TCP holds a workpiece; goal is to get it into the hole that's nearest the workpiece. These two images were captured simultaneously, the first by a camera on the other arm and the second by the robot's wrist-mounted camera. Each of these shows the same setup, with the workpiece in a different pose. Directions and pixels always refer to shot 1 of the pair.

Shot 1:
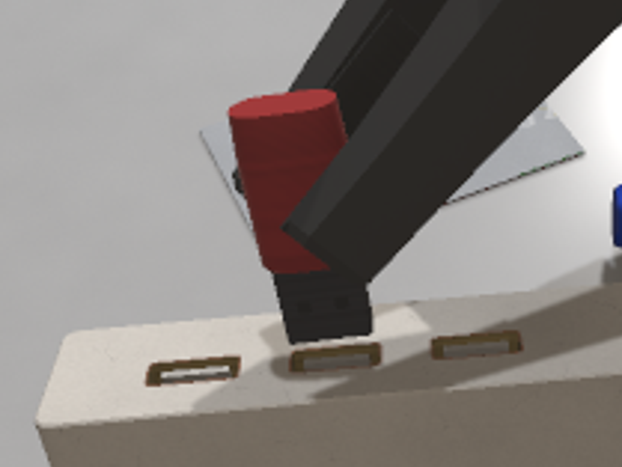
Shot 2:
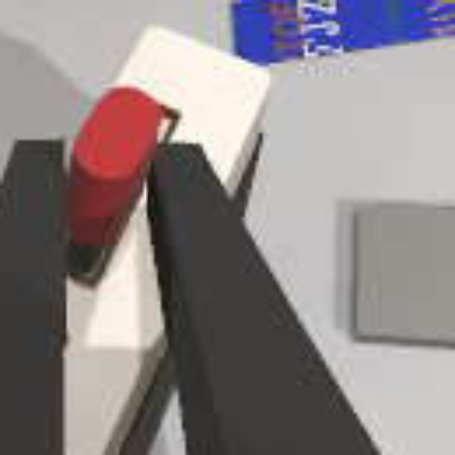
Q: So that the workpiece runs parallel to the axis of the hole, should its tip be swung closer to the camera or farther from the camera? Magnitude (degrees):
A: Farther, 5 degrees
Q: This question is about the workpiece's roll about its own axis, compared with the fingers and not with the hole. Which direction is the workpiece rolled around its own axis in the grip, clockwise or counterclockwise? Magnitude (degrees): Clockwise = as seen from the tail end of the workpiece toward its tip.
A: Clockwise, 29 degrees
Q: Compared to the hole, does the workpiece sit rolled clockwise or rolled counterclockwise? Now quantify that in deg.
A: Clockwise, 3 degrees
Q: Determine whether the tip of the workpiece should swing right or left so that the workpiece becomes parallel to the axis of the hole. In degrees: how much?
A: Left, 3 degrees
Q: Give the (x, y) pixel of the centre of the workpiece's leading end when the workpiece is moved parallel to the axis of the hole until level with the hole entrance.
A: [335, 358]

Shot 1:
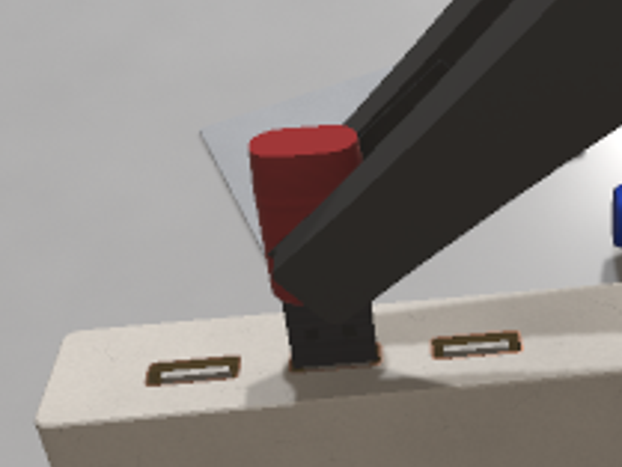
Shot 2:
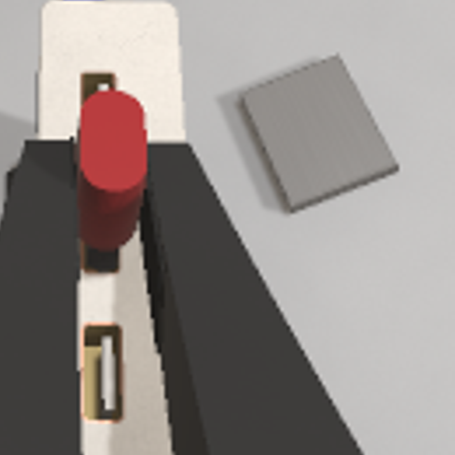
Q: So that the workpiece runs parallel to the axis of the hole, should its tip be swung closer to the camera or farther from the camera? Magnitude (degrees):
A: 0 degrees
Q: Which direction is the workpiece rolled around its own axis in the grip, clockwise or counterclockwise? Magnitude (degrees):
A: 0 degrees
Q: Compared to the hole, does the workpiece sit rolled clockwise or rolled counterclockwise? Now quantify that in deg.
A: 0 degrees
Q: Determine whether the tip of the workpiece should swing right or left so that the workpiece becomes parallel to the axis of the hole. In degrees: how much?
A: 0 degrees
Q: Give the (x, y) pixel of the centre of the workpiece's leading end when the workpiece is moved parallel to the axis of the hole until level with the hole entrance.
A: [335, 357]

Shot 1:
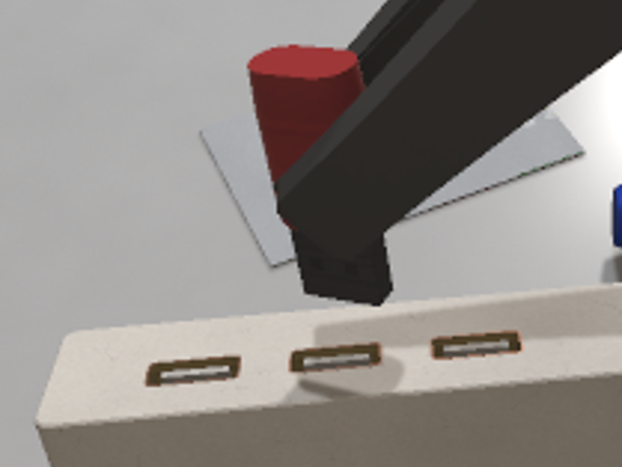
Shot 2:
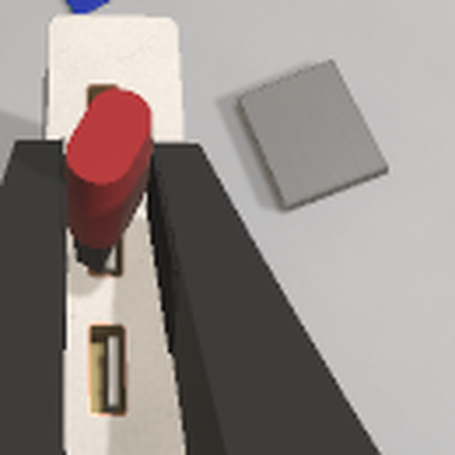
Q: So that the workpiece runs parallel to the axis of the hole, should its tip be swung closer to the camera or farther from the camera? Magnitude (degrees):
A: Closer, 2 degrees
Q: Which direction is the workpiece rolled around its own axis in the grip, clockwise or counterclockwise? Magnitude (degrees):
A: Clockwise, 29 degrees
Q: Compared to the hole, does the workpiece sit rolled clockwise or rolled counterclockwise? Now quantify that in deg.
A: Clockwise, 28 degrees
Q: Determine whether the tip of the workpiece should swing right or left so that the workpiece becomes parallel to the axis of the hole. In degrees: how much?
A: Left, 3 degrees
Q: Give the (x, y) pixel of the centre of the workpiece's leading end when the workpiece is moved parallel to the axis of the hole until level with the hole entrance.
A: [358, 358]

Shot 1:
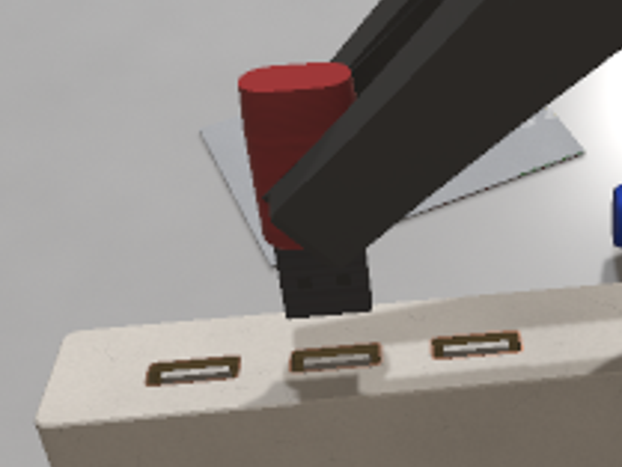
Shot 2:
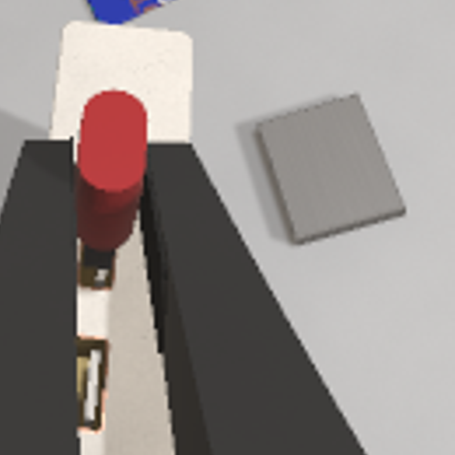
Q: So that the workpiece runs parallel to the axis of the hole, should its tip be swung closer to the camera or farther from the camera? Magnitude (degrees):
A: 0 degrees
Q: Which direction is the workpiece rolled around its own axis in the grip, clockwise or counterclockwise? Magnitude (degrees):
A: Clockwise, 5 degrees
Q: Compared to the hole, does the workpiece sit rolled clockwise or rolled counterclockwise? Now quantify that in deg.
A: 0 degrees
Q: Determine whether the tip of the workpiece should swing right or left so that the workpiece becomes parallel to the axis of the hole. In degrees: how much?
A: 0 degrees
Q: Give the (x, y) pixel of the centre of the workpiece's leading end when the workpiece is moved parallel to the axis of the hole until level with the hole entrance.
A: [337, 357]

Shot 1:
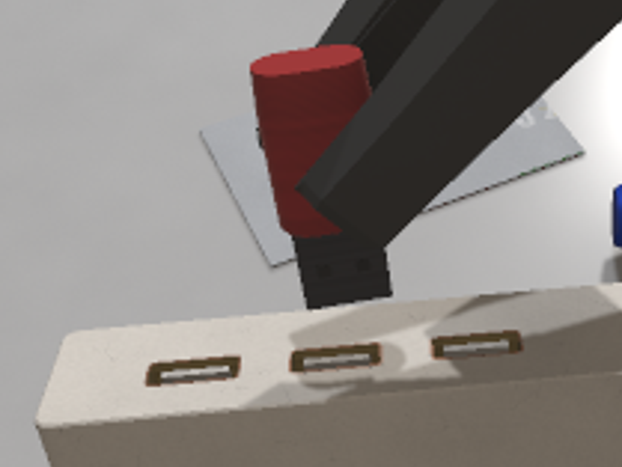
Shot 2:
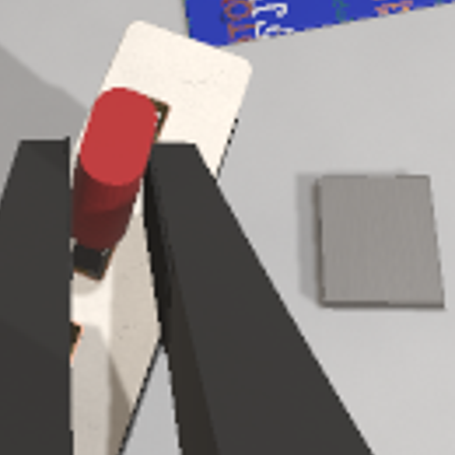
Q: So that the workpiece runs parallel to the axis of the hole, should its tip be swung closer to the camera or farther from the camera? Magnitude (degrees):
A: Farther, 2 degrees
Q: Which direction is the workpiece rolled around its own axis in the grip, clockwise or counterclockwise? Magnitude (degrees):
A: Clockwise, 17 degrees
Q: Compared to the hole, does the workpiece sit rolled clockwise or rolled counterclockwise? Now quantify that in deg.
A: Counterclockwise, 6 degrees
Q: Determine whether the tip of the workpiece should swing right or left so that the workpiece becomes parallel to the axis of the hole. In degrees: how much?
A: Left, 2 degrees
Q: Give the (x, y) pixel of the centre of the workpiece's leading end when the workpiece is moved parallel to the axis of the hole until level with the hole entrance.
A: [357, 356]

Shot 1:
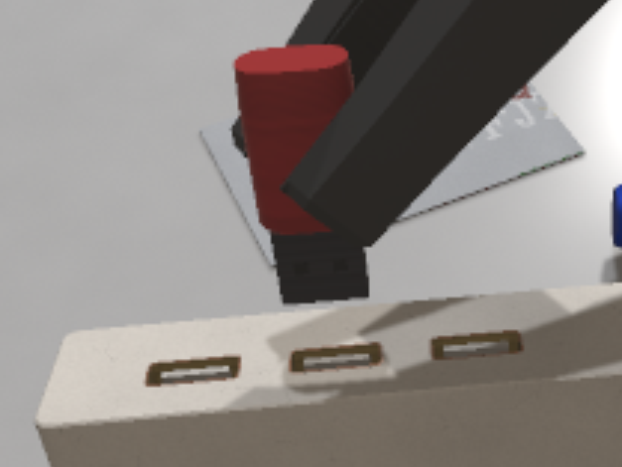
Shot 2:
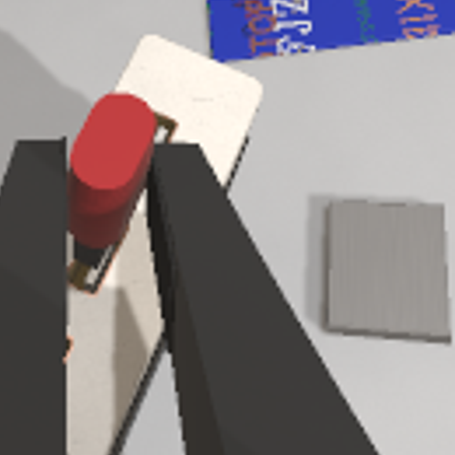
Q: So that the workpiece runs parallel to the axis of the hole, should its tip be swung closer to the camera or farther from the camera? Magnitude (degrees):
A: 0 degrees
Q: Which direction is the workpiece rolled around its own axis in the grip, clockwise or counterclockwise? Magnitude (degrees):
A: Clockwise, 26 degrees
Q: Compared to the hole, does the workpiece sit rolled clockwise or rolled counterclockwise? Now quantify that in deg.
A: 0 degrees
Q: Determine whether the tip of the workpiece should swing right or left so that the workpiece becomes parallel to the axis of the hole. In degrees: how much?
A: 0 degrees
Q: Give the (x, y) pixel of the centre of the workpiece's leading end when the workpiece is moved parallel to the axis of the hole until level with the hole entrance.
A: [336, 357]
